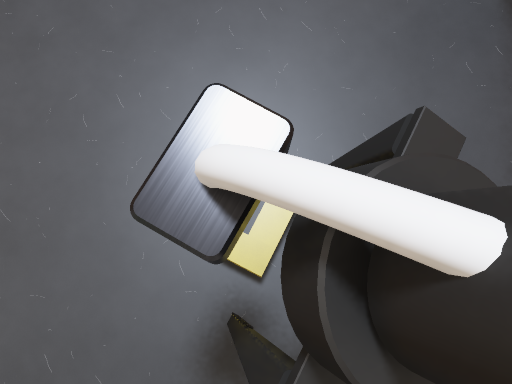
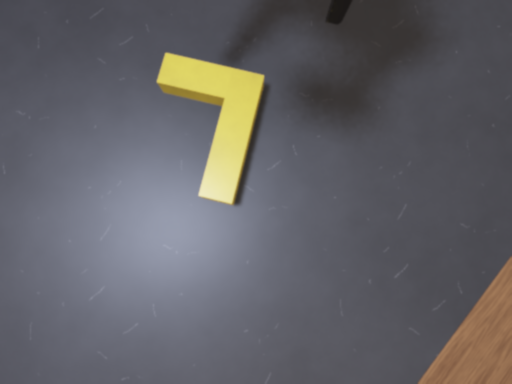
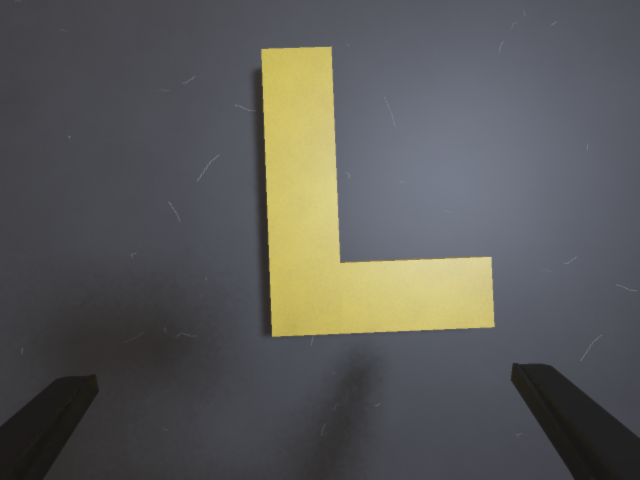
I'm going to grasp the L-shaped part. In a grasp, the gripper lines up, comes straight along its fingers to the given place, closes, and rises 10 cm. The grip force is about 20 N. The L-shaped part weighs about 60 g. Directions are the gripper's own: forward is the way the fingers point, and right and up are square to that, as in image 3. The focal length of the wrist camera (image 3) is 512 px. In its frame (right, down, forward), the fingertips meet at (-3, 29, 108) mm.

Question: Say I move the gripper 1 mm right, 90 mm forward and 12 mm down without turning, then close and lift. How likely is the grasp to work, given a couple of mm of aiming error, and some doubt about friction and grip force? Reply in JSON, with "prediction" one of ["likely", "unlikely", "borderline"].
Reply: {"prediction": "unlikely"}
